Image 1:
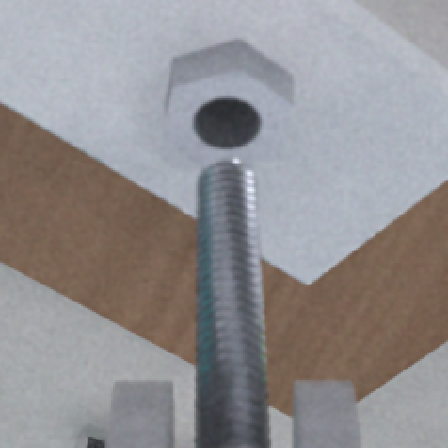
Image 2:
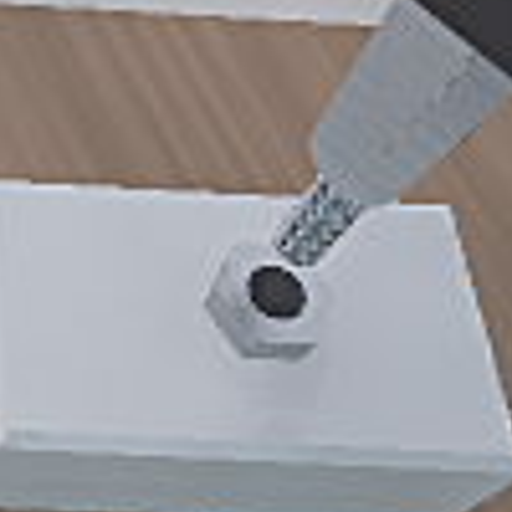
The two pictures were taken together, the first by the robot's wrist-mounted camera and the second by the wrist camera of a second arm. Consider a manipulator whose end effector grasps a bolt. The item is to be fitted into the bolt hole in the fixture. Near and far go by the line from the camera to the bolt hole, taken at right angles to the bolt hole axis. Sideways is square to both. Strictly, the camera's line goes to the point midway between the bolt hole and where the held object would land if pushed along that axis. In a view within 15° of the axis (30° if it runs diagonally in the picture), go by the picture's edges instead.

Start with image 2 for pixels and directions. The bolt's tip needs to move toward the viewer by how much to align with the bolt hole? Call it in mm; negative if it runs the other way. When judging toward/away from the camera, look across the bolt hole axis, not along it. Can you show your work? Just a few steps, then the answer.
Image 2: tip at (295, 245), bolt hole at (276, 292)
Image 1: tip at (226, 178), bolt hole at (227, 123)
Let g be the gap along the axis, d the offset away from image 2's camera, and s the offset to the right in image 2
s ≈ -1.8 mm
In image 2 it looks 5.7 mm out along the axis: 0.55 g + 0.84 d + 0.01 s = 5.7
In image 1 it looks 5.3 mm out along the axis: 0.66 g - 0.08 d + 0.75 s = 5.3
Solving: g = 10.1 mm, d = 0.2 mm
Answer: 0.2
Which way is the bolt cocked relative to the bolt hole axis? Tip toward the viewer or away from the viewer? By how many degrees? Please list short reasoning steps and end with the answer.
If it were straight, the bolt would be seen about 35° from end-on
It's seen about 36° from end-on
Its rear end leans 36 - 35 = 1° away from the viewer, so its tip points toward the viewer
Answer: 1° toward
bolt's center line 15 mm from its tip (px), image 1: (229, 302)
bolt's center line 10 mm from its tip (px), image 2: (330, 206)
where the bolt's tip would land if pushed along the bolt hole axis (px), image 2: (265, 281)
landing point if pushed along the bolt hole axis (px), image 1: (227, 110)
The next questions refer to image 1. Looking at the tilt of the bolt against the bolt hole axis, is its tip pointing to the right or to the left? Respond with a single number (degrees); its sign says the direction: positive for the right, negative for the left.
-1
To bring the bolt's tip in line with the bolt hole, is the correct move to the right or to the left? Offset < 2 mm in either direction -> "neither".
neither
